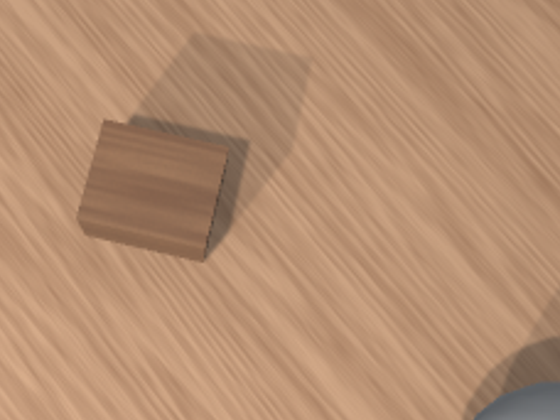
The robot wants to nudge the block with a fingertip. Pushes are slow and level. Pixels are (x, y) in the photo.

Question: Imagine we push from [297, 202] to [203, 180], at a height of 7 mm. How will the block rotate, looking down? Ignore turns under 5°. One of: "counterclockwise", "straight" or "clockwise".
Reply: counterclockwise
